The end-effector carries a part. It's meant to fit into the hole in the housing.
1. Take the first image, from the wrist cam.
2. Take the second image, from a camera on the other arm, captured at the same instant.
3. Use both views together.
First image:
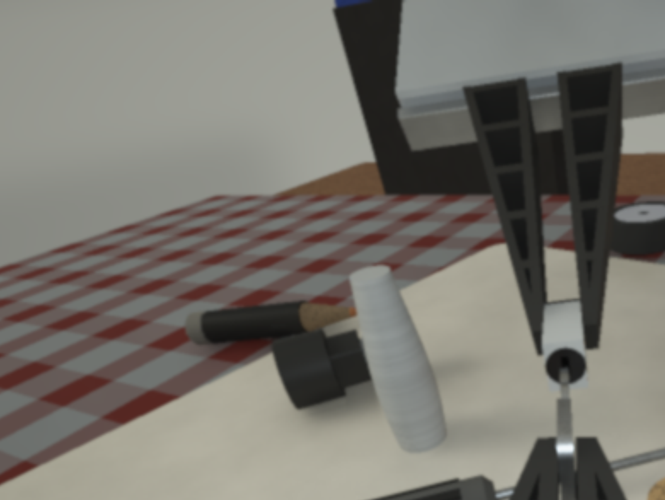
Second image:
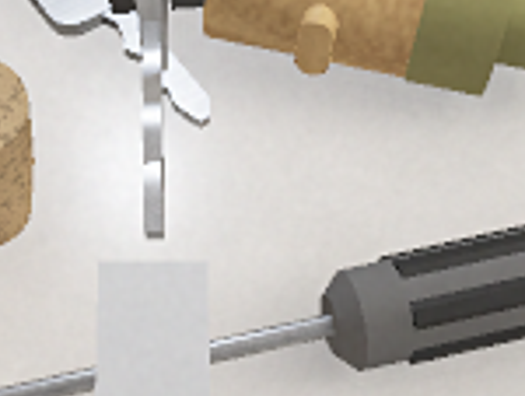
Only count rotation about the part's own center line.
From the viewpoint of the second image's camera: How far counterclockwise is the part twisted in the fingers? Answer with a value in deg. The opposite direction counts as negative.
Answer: -3
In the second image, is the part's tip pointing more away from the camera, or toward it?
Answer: Toward
